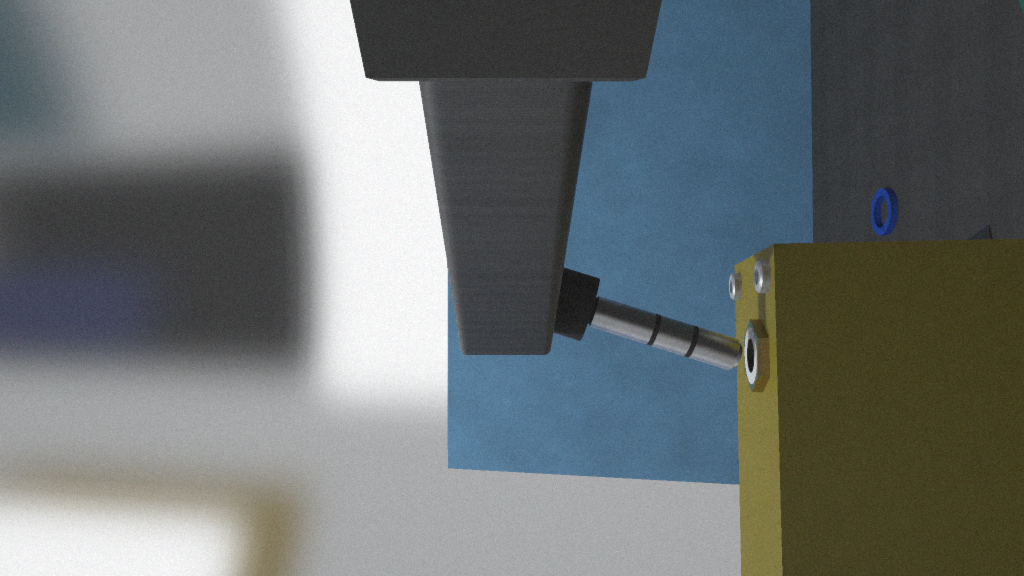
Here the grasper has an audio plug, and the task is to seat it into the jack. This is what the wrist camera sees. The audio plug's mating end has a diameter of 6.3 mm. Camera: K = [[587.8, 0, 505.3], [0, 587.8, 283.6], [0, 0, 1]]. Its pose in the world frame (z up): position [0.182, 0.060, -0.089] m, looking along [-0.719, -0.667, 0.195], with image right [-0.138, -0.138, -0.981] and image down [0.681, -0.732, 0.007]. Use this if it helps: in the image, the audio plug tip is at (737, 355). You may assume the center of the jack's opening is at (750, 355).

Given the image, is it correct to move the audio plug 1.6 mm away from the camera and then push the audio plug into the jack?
Not yet. Swing the audio plug's back end 16.8° down in the image and 8.9° away from the camera, pivoting on its tip. Then make that move, and guide it straight in.
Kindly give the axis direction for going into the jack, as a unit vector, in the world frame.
[0.00, 0.00, -1.00]
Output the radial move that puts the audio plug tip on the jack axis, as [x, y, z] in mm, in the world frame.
[-1.2, -1.2, 0.0]
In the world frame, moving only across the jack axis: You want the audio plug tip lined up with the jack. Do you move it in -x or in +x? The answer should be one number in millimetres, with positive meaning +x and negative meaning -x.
-1.2
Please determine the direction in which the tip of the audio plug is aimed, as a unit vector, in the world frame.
[0.12, -0.30, -0.95]
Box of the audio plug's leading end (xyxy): [732, 345, 742, 366]
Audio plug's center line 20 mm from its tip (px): (638, 324)
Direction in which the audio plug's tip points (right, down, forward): [0.95, 0.30, -0.07]
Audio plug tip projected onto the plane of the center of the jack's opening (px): (752, 356)
